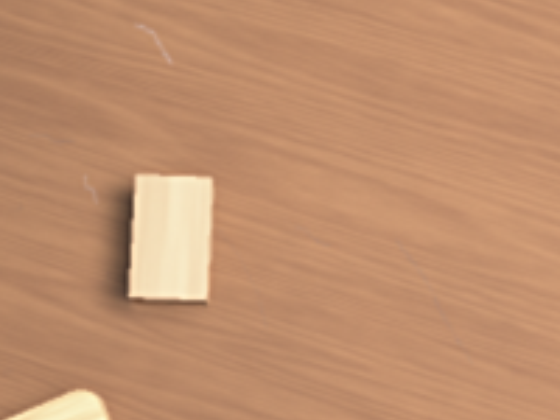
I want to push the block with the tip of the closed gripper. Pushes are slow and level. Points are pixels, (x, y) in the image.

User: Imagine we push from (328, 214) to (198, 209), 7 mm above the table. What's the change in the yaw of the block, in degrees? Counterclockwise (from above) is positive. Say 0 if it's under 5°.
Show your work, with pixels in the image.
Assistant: In the image, it goes mostly left.
The center of mass is at (173, 241).
The push's line passes above the center of mass.
Pushing left, above the center of mass, turns it counterclockwise.
Answer: 34
